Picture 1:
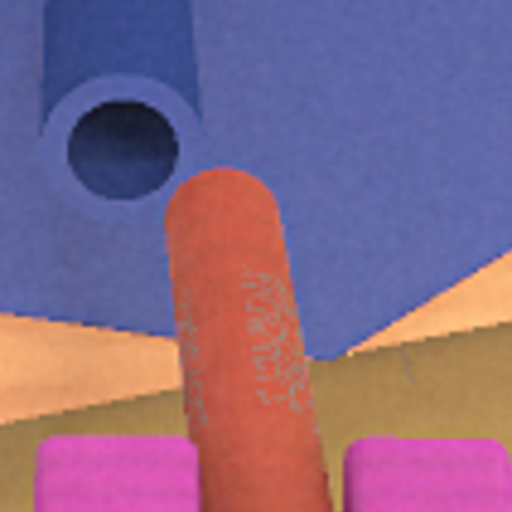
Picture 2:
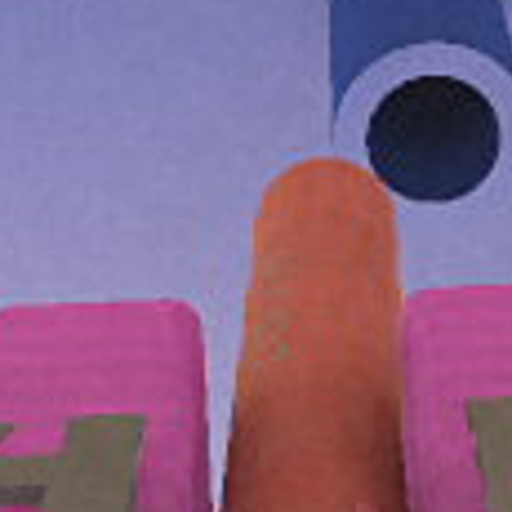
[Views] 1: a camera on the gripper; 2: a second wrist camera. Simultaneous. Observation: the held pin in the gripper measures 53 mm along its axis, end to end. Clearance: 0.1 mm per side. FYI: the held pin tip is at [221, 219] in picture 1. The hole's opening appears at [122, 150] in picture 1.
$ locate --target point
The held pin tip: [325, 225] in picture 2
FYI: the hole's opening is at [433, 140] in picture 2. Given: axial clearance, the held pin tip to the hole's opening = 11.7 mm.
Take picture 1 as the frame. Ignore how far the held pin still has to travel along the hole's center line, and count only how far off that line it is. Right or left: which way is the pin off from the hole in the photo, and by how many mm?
Right, 6 mm
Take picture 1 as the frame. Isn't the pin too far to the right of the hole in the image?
Yes
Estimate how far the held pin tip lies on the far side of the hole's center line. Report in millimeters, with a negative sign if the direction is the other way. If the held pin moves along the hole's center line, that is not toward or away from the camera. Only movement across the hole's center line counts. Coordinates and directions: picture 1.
0
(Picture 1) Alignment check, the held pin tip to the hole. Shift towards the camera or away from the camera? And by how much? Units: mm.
0 mm
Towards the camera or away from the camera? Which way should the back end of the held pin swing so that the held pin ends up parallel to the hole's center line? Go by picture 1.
Towards
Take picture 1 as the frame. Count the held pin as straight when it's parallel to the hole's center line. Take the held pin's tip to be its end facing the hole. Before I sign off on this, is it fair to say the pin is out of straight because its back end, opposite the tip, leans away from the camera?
Yes
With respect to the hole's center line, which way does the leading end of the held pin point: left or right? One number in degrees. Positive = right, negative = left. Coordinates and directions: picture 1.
-1
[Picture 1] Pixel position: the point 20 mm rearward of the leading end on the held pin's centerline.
[246, 386]
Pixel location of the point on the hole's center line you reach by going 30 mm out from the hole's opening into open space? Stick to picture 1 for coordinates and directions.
[131, 367]
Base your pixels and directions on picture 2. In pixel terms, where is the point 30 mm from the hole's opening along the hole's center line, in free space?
[465, 351]
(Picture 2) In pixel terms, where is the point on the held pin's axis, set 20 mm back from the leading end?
[320, 365]
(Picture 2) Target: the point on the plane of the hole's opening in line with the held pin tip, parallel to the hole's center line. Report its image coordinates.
[323, 152]
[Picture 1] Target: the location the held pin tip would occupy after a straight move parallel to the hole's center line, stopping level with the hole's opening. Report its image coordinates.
[213, 143]
